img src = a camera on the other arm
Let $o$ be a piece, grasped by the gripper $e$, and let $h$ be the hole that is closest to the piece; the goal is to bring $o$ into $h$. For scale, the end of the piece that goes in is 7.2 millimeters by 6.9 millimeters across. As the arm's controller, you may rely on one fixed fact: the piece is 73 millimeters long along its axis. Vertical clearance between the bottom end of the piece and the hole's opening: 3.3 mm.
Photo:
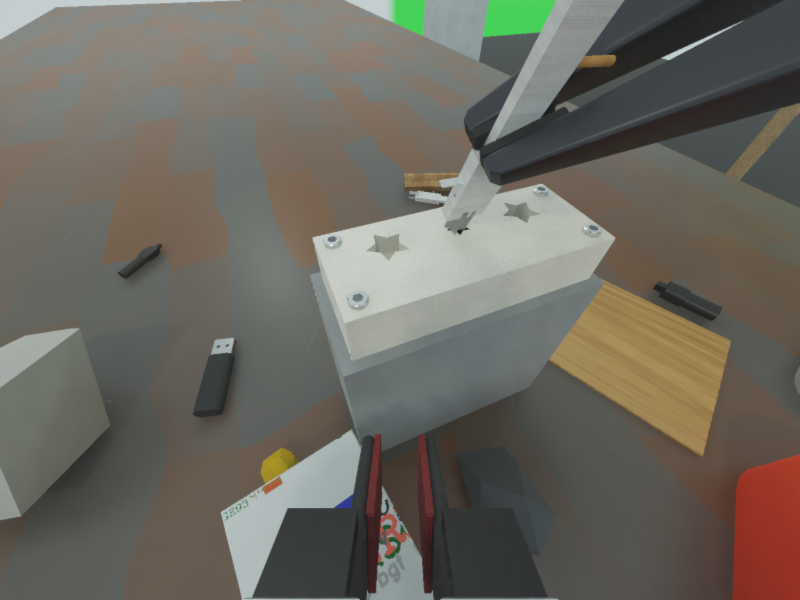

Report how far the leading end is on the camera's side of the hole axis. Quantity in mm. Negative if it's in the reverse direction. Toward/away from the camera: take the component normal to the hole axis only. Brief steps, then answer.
Leading end at (453, 225), hole at (457, 227)
Gap along the axis ≈ 3.3 mm
Pushed straight in, it lands at (452, 233)
Its miss has a component of 6.7 px nearer to the camera
Scale that way ≈ 1.78 px/mm
Offset = 6.7 / 1.78 = 3.8 mm
=> 3.8

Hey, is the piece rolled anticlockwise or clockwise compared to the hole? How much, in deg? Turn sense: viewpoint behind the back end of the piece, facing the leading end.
Clockwise, 2 deg

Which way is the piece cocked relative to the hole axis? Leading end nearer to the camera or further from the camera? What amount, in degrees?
Further, 18 deg

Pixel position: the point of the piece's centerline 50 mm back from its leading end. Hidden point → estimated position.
(545, 73)

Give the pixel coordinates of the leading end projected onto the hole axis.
(459, 219)
